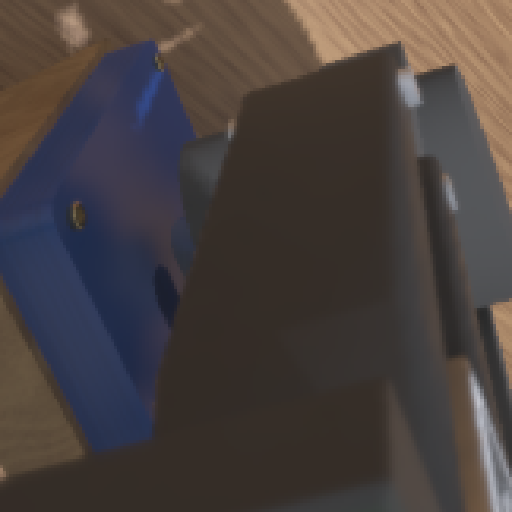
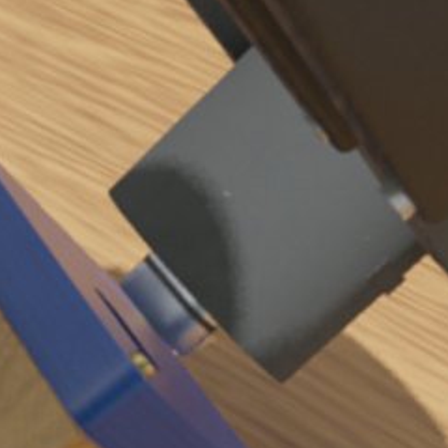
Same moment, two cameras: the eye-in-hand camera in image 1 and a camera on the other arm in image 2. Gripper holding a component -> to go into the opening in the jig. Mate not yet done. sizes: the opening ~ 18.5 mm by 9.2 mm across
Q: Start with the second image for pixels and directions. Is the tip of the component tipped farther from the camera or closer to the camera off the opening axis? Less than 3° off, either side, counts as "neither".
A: Farther

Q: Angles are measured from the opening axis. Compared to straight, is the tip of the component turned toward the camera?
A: No

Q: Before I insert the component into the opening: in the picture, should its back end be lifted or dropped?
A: Dropped

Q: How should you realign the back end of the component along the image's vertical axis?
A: Tilt it down

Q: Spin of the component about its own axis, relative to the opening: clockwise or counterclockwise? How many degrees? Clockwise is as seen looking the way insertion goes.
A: Counterclockwise, 0.6°

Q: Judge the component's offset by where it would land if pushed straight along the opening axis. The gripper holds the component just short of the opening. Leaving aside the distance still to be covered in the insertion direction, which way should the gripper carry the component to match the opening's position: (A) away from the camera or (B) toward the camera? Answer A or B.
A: B

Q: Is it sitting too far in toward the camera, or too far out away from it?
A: Too far out away from it

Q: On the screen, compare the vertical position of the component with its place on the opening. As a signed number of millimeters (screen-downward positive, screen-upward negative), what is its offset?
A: +1.4 mm

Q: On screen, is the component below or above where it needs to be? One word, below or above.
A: below

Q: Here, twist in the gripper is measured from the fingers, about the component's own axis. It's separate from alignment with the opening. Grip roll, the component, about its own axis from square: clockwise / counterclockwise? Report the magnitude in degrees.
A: Counterclockwise, 0.1°
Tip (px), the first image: (189, 261)
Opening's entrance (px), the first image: (174, 310)
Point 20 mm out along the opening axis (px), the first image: (275, 279)
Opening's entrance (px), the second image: (126, 328)
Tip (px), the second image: (151, 319)
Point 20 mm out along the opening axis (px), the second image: (228, 246)
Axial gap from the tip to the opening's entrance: 3.3 mm
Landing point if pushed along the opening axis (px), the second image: (135, 332)
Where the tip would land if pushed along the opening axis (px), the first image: (173, 266)

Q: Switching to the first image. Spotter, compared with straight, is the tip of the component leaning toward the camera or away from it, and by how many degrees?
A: Away from the camera, 5.9°

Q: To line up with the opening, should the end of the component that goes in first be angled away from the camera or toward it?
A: toward

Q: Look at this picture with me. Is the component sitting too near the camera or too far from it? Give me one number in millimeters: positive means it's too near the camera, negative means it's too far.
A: -4.2 mm

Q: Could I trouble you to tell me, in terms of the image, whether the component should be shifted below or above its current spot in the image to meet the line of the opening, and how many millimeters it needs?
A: Below, 7.6 mm

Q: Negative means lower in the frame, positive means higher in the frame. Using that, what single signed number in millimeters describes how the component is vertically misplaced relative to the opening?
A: +7.6 mm
